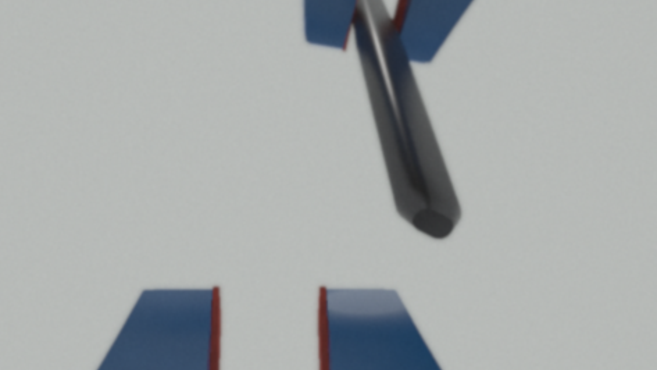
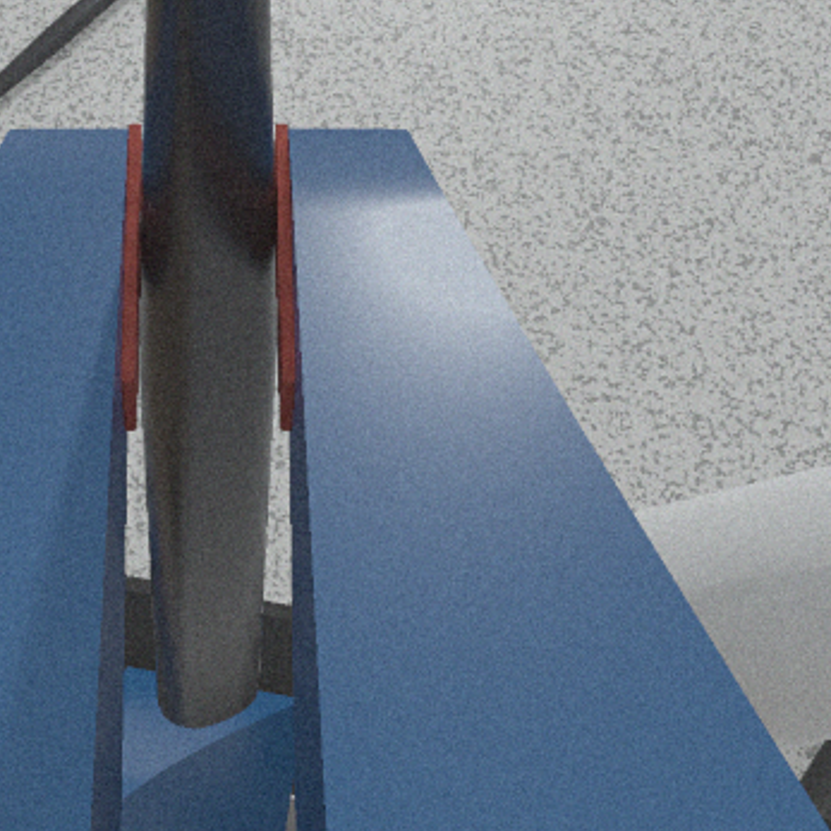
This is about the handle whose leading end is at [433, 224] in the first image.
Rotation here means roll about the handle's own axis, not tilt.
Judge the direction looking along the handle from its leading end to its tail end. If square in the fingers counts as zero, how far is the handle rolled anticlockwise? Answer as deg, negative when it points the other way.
-18.9
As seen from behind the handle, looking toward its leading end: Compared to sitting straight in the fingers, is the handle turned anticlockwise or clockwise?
anticlockwise
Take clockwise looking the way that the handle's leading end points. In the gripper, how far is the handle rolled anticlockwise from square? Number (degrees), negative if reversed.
18.9
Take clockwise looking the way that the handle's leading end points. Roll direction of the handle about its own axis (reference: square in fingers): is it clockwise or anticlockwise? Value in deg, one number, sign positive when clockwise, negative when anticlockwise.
-18.9
